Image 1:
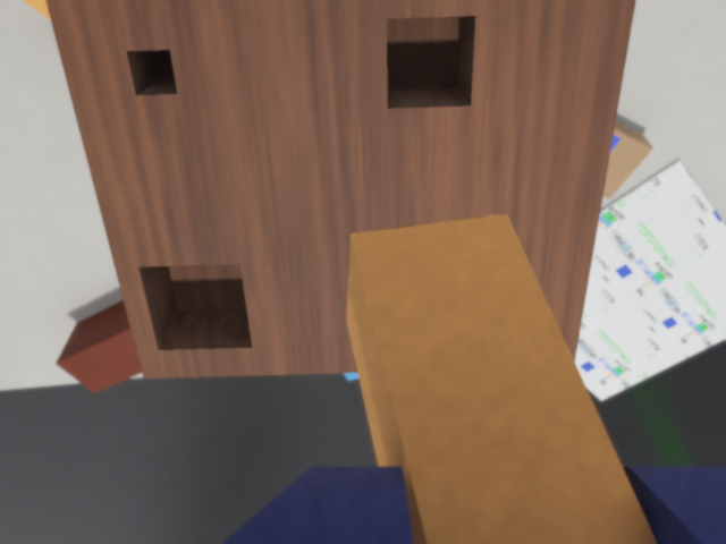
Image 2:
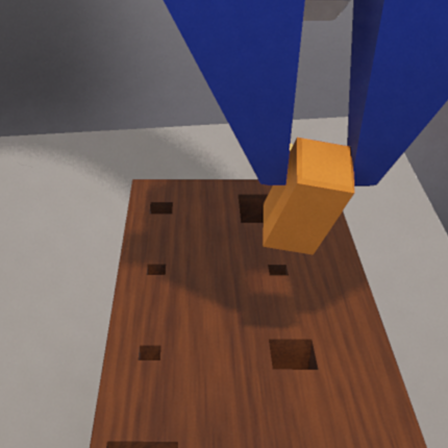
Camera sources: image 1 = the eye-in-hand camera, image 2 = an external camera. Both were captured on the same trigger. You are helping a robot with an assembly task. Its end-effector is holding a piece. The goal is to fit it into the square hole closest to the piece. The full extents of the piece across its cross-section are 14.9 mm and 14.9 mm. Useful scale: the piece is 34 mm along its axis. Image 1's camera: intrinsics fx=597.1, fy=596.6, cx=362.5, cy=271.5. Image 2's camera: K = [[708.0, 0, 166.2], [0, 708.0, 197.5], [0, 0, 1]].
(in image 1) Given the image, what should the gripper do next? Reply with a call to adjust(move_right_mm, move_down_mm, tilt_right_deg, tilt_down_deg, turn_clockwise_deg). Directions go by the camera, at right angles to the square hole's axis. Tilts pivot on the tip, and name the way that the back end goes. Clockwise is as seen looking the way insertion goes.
adjust(6.5, -10.5, -11, -26, -2)
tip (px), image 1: [417, 264]
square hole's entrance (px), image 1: [430, 63]
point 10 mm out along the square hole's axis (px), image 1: [436, 74]
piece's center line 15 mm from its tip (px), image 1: [461, 398]
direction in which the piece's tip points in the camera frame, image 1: [-0.20, -0.80, 0.57]
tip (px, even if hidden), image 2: [287, 230]
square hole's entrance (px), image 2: [292, 353]
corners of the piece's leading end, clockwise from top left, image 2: [266, 208], [307, 215], [308, 252], [265, 245]
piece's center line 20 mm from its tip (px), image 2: [308, 193]
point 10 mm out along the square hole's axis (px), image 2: [294, 331]
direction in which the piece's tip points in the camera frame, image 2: [-0.15, 0.54, 0.83]
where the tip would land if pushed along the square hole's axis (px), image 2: [276, 374]
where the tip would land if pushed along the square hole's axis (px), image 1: [392, 122]
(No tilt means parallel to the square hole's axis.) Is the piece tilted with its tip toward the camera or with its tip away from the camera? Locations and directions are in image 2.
It's tilted 25° with its tip away from the camera.
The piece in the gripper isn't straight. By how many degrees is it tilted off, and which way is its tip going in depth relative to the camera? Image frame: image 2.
25°, tip away from the camera
